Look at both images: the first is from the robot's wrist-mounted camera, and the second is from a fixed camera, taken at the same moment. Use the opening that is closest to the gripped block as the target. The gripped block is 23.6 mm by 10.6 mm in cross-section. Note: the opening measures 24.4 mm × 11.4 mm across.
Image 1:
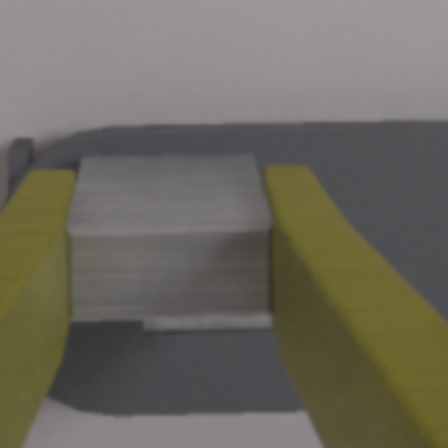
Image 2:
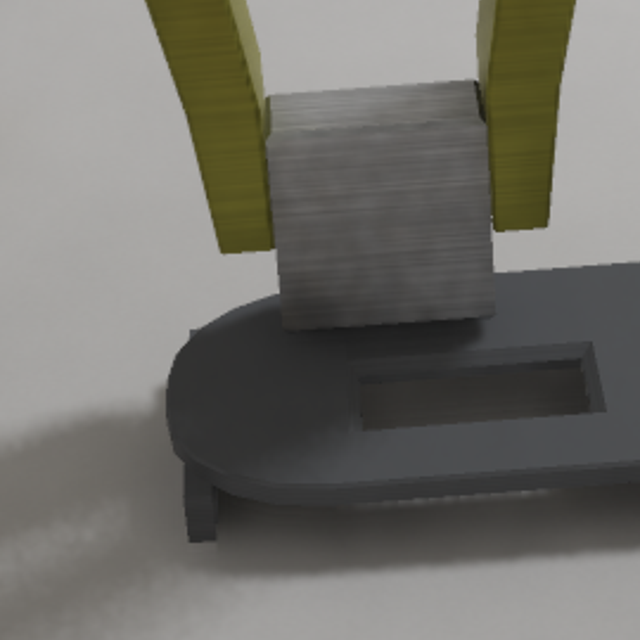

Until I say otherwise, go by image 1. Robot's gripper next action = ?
Move the gripped block 7.3 mm to the right and 16.1 mm away from the viewer. Then guide it straight in.
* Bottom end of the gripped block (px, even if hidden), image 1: (168, 192)
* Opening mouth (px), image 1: (228, 297)
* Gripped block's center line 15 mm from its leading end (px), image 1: (169, 237)
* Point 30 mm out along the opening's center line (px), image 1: (246, 430)
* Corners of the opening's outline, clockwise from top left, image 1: (141, 258), (314, 254), (315, 335), (142, 339)
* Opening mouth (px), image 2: (473, 385)
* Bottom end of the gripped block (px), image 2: (387, 304)
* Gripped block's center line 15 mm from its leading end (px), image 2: (379, 186)
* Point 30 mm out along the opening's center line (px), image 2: (457, 139)
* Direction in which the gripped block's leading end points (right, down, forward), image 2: [0.08, 0.89, 0.45]
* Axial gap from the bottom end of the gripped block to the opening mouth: 1.7 mm
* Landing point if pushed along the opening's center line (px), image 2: (388, 316)
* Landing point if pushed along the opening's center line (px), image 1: (168, 187)
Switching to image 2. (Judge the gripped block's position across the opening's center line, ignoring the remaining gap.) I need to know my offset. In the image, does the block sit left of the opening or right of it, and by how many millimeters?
Left of it, 8.7 mm
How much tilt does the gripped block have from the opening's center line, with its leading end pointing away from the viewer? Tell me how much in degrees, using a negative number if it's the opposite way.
-1
